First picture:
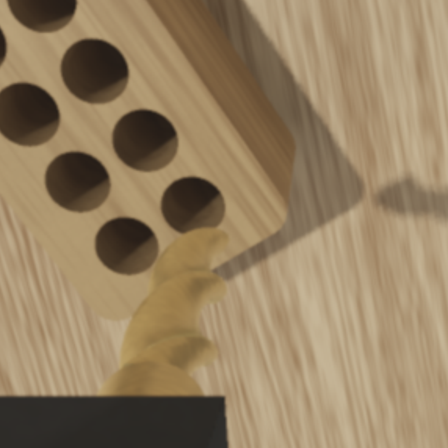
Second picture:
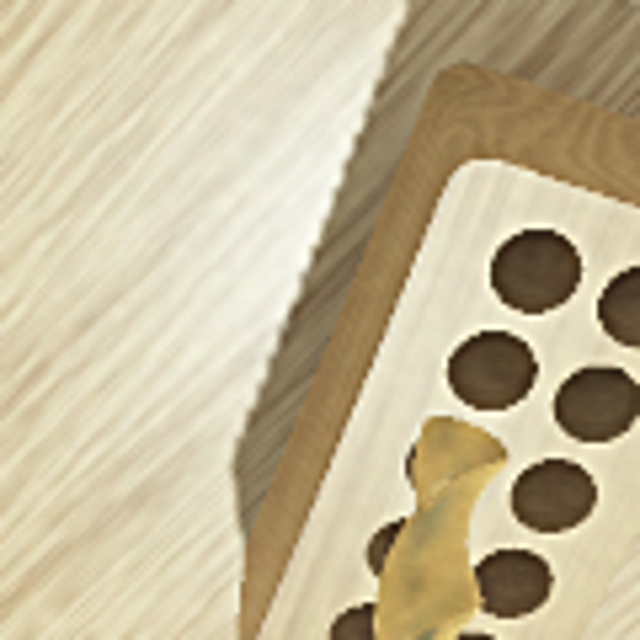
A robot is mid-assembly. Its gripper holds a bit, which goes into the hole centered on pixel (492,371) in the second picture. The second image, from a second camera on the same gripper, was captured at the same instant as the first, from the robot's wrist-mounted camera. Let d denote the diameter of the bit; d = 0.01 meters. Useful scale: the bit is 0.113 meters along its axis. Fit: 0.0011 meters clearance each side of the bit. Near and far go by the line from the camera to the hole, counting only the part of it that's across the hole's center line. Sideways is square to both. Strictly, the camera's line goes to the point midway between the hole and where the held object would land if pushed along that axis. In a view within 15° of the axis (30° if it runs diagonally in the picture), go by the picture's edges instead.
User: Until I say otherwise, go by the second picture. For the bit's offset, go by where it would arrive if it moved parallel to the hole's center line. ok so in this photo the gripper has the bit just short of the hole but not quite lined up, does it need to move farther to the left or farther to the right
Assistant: farther to the right
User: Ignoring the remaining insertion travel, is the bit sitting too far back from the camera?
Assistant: No.
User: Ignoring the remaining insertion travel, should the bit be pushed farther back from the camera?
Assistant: Yes.
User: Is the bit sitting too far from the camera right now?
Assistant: No
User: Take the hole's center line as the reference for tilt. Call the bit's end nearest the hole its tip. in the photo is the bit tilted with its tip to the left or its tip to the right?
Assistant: right
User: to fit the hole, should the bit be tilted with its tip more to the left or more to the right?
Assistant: left
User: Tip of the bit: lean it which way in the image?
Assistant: Left
